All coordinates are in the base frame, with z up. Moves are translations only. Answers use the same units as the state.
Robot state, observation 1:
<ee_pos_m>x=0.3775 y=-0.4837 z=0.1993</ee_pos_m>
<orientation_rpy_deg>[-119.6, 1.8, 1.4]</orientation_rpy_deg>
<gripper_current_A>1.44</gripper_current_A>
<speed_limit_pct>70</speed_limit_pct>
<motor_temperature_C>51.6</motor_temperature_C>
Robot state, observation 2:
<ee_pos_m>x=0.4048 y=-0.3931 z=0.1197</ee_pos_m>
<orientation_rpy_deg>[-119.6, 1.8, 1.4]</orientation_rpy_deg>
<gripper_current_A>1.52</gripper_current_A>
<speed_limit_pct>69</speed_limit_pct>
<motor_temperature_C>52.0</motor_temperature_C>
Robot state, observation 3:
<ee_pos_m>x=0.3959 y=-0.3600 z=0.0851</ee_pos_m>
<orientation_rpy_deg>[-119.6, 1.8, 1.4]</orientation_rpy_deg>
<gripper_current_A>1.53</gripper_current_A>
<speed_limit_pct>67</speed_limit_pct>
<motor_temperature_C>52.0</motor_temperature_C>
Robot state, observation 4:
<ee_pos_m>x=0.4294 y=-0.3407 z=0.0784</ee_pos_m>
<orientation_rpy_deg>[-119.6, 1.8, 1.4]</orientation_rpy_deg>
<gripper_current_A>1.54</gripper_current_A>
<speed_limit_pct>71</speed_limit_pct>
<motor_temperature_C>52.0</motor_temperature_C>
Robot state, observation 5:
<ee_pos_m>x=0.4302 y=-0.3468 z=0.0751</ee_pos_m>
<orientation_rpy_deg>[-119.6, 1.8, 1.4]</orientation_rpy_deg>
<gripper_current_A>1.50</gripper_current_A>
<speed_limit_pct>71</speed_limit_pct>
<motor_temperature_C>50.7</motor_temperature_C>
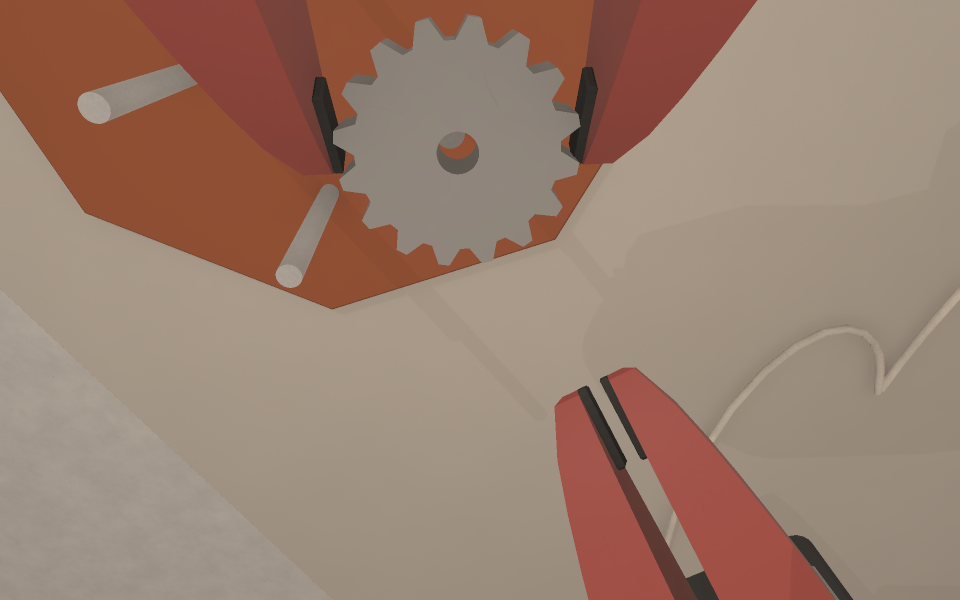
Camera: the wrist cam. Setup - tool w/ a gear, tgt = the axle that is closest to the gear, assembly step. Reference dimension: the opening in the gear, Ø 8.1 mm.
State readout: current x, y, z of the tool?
x=0.4302 y=-0.3468 z=0.0751
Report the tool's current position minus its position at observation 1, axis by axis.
x=0.0527 y=0.1369 z=-0.1242
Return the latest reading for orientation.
[-119.6, 1.8, 1.4]
